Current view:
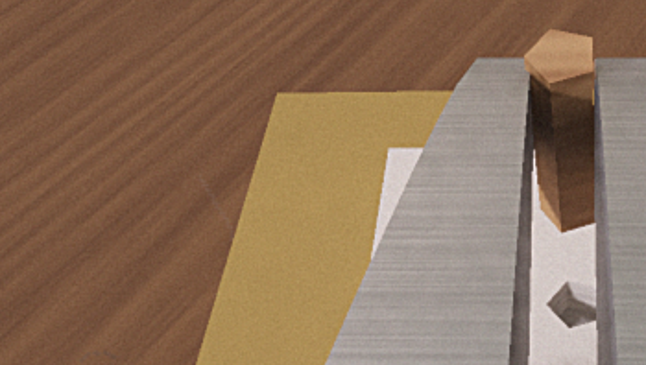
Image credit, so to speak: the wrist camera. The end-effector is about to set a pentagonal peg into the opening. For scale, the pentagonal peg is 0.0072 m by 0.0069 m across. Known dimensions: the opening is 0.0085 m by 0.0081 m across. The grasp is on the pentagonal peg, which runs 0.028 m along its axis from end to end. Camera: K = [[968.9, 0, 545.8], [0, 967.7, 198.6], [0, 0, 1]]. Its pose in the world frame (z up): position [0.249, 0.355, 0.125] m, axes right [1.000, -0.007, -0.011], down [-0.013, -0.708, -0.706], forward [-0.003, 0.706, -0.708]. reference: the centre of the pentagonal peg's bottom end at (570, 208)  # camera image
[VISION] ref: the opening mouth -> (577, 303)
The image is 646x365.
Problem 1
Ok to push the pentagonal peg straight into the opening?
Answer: No. Swing the pentagonal peg's back end 2° to the right and 11° further from the camera, pivoting on its lower end. Shift the pentagonal peg 1 mm to the right and 1 mm further from the camera. Then guide it straight in.
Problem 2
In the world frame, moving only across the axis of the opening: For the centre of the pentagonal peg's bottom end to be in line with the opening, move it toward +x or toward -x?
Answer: +x
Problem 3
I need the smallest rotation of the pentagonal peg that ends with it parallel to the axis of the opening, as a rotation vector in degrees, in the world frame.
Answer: [-11, 3, 0]
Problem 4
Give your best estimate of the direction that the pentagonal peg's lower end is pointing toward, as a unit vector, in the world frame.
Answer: [0.04, 0.20, -0.98]
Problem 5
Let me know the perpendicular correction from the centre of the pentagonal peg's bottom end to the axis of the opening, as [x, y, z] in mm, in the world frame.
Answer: [1.1, 0.8, 0.0]
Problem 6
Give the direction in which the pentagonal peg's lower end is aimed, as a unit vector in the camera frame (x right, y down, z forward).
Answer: [0.05, 0.55, 0.83]
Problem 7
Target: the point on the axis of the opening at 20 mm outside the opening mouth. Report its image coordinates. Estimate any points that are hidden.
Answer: (579, 202)
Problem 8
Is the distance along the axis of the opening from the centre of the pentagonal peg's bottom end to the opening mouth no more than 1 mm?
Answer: No
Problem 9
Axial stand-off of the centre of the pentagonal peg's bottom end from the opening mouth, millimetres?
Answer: 20 mm
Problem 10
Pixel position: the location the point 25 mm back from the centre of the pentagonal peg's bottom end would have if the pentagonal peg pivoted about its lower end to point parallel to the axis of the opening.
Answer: (572, 42)
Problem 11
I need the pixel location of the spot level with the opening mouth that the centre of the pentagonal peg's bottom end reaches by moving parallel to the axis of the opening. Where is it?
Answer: (569, 308)
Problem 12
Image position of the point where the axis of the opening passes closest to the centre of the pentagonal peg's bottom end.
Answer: (579, 203)
